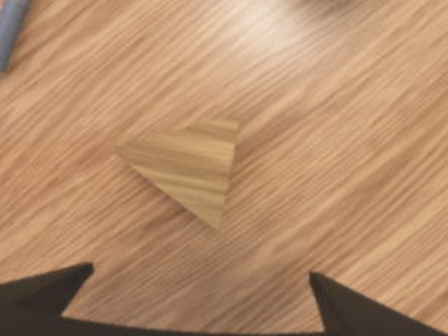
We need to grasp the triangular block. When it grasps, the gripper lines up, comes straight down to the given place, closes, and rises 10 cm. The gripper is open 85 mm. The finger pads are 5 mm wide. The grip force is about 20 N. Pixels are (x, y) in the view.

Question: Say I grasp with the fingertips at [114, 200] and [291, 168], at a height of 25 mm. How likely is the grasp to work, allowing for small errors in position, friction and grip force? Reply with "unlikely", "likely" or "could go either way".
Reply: could go either way
